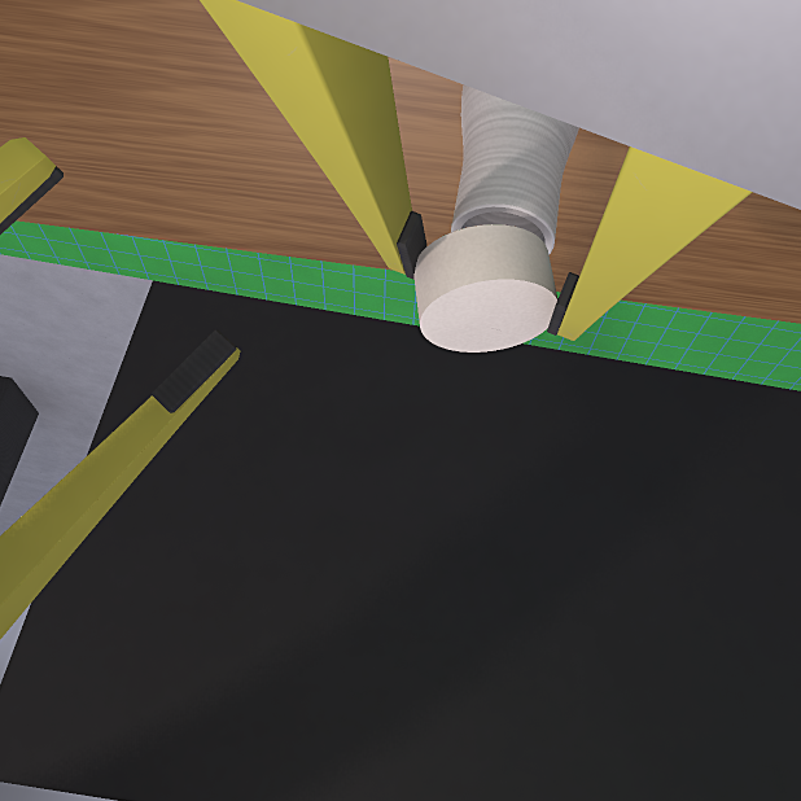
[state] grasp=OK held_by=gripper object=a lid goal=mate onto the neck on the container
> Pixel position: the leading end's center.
x=481, y=264
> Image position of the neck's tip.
x=502, y=239
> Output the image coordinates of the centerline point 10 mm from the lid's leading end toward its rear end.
x=487, y=306
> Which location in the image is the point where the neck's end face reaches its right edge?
x=551, y=247
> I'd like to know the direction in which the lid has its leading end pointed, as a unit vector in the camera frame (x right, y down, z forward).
[-0.12, -0.88, 0.46]
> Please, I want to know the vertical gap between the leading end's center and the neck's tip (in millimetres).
10 mm
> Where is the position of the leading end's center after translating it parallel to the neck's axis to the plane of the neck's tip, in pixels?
x=487, y=227
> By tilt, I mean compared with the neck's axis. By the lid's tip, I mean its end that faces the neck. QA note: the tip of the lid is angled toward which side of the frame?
Left
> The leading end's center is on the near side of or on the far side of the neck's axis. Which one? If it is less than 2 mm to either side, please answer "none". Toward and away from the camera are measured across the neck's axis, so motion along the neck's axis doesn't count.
near side
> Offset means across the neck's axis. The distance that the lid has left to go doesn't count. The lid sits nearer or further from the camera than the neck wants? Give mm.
Nearer, 3 mm.
